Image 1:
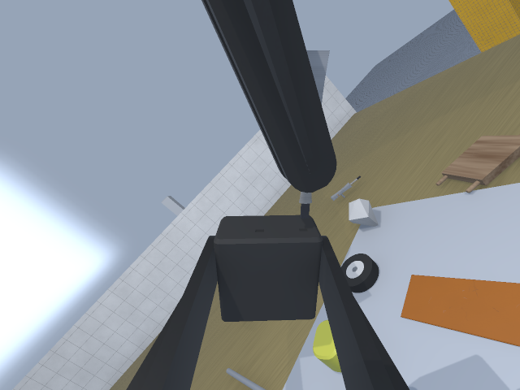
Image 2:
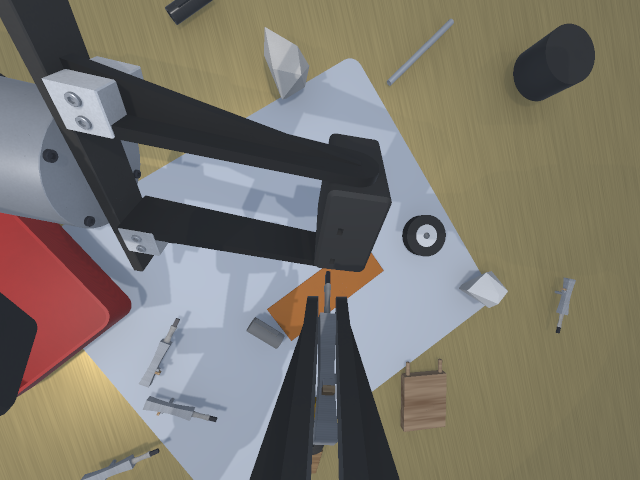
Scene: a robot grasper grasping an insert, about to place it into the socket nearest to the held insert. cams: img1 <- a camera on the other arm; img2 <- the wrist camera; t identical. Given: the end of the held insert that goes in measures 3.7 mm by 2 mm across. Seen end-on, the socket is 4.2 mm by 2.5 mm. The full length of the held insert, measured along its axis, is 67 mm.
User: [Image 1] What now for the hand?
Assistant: Move the insert 2.1 mm away from the viewer. Then guide it straight in.
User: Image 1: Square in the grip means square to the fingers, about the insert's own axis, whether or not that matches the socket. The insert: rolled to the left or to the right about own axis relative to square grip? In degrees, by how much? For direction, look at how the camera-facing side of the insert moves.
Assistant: Hard to tell from this view: somewhere between 17.0° left and 16.0° right. I'd look again from closer, or from another side.
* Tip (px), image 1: [304, 217]
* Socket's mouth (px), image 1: [303, 229]
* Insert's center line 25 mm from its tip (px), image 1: [307, 164]
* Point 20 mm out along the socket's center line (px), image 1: [305, 191]
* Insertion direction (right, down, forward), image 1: [0.00, 0.93, 0.36]
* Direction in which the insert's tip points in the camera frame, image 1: [0.00, 0.94, 0.35]
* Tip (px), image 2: [327, 273]
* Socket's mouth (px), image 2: [332, 261]
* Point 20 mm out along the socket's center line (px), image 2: [331, 295]
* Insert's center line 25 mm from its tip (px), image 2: [326, 321]
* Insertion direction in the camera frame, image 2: [0.01, -0.73, 0.68]
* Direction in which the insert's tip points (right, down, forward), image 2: [0.01, -0.73, 0.68]
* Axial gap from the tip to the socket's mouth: 7.8 mm
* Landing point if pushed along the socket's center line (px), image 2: [328, 260]
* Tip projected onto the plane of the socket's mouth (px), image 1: [303, 232]
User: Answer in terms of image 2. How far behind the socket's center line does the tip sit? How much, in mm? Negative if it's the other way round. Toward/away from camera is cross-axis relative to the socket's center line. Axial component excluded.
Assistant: -0.6
